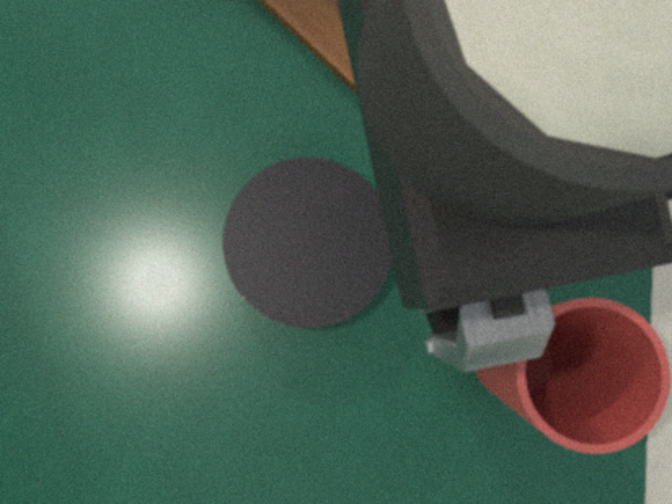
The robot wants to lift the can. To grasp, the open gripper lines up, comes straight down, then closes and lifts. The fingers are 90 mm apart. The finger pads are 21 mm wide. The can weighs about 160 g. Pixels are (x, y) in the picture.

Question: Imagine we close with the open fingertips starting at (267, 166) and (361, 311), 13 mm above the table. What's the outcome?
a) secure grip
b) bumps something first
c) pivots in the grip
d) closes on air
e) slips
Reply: a
